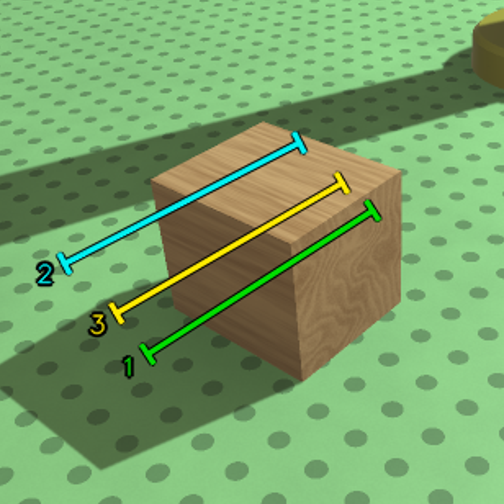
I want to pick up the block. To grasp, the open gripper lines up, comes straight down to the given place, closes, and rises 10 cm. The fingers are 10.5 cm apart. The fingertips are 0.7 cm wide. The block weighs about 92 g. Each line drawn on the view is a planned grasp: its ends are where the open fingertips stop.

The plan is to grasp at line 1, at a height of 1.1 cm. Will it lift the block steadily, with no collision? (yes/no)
yes
